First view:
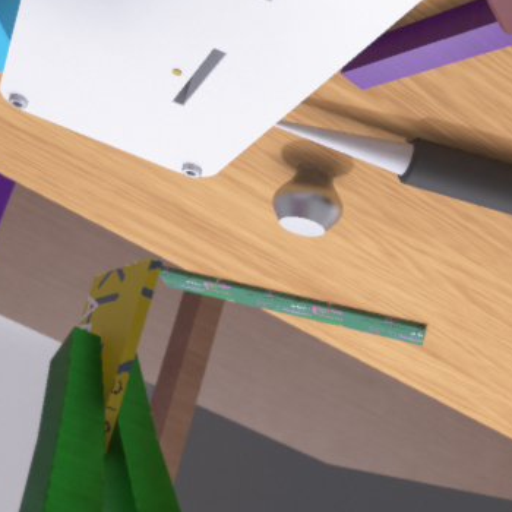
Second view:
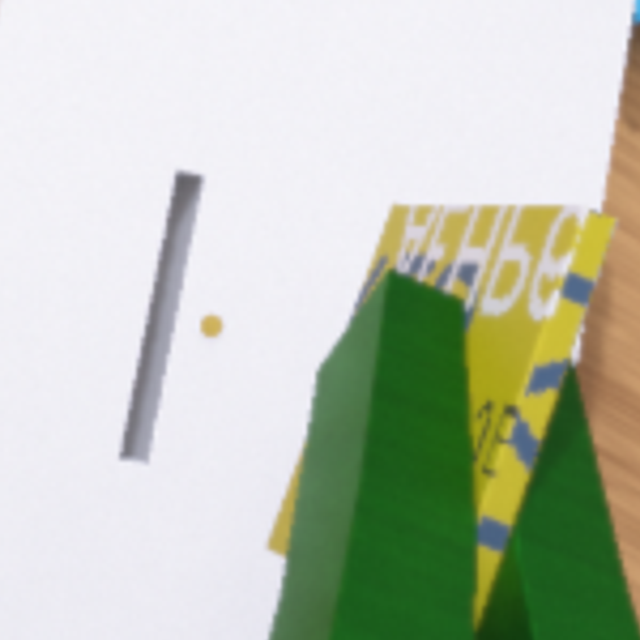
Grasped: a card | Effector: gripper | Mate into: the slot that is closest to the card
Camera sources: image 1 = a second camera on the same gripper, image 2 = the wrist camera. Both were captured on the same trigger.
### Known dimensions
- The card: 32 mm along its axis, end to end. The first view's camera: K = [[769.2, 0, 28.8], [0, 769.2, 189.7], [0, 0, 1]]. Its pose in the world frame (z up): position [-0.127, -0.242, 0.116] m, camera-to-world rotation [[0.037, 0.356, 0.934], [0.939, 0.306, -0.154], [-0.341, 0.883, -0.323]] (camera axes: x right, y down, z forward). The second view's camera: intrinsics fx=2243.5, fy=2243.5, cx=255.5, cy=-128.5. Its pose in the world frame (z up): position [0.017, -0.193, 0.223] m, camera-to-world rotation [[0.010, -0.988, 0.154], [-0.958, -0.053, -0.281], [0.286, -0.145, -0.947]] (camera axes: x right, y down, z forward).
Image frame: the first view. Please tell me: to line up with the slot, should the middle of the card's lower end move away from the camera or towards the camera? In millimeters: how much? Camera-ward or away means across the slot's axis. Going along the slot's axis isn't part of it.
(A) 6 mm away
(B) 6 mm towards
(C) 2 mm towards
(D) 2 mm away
D

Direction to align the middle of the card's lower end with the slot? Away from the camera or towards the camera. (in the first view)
Away

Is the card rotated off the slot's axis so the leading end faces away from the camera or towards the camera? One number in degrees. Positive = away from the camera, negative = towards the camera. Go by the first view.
0

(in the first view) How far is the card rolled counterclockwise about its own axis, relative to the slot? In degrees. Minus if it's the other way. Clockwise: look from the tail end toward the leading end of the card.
-11
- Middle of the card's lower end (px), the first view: x=126, y=269
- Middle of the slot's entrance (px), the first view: x=197, y=79
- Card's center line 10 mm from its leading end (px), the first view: x=110, y=321
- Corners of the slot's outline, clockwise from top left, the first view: x=213, y=48, x=226, y=53, x=182, y=106, x=172, y=101
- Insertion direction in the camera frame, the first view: [0.34, -0.88, 0.32]
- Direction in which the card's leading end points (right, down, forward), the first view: [0.33, -0.88, 0.33]
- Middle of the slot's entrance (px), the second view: x=163, y=316
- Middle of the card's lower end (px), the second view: x=342, y=377
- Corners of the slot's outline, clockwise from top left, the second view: x=177, y=170, x=205, y=176, x=148, y=464, x=119, y=459
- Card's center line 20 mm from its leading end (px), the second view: x=449, y=404
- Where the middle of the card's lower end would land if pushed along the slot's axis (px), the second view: x=180, y=343
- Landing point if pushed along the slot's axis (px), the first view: x=191, y=71
